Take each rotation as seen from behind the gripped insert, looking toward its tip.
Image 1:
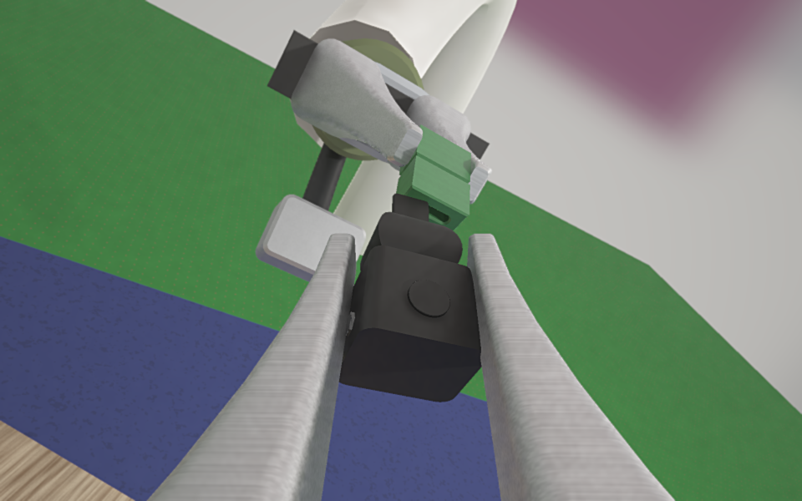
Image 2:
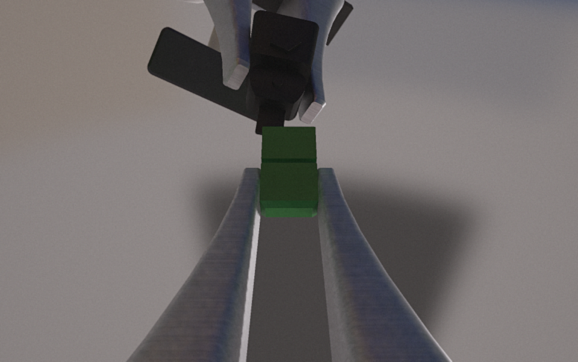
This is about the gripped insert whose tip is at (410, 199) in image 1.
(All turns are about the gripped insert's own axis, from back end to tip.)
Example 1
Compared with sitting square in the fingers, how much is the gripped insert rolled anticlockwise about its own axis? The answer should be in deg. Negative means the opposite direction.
-20.2
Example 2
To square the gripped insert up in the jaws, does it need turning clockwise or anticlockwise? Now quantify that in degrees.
20.2° anticlockwise
